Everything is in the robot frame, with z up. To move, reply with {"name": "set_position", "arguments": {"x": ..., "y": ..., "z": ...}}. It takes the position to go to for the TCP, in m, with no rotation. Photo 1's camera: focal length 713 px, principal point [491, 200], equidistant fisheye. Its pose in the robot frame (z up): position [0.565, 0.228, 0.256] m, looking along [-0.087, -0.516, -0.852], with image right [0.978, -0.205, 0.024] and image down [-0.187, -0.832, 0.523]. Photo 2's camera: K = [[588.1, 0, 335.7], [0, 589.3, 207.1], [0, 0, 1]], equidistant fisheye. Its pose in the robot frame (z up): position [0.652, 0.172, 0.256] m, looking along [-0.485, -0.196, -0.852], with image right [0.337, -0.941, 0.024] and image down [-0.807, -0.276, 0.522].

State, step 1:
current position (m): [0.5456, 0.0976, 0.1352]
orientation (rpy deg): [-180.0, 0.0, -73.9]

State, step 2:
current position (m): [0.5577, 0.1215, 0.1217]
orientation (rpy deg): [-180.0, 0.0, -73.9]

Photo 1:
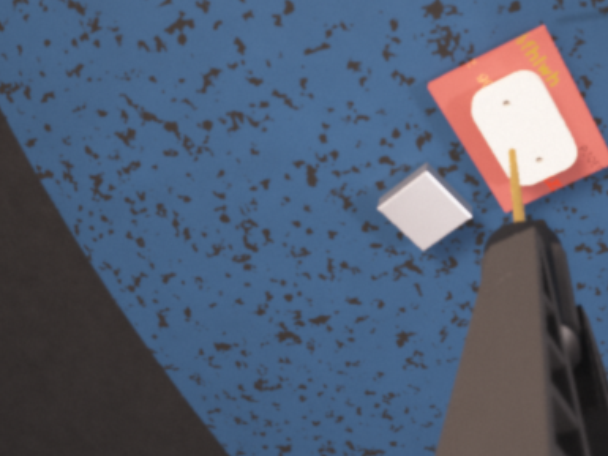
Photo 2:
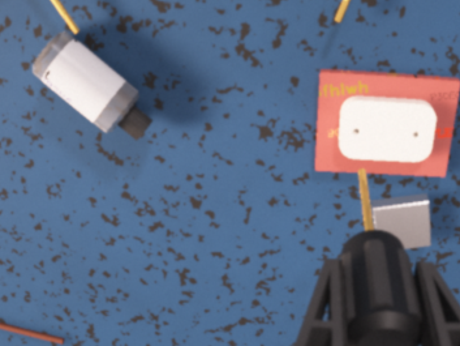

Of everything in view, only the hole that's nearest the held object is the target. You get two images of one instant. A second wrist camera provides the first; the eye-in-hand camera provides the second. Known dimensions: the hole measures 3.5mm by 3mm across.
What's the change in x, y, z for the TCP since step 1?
[0.0121, 0.0239, -0.0135]

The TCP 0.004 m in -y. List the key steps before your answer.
Now at [0.5577, 0.1215, 0.1217]
Move by [0.0000, -0.0040, 0.0000]
x: 0.5577 + 0.0000 = 0.5577
y: 0.1215 - 0.0040 = 0.1175
z: 0.1217 + 0.0000 = 0.1217
Answer: {"name": "set_position", "arguments": {"x": 0.5577, "y": 0.1175, "z": 0.1217}}

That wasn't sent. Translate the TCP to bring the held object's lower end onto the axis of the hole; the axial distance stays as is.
{"name": "set_position", "arguments": {"x": 0.5576, "y": 0.1214, "z": 0.1217}}

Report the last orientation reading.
[-180.0, 0.0, -73.9]
